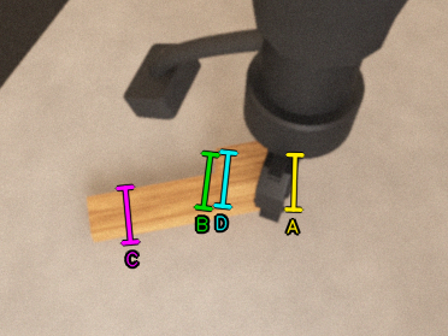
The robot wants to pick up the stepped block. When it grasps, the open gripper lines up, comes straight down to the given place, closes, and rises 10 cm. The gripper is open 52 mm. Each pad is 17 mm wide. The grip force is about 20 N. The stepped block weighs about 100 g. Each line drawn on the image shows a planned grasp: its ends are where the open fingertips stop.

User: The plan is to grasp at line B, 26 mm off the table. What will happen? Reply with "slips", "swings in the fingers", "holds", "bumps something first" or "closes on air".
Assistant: slips
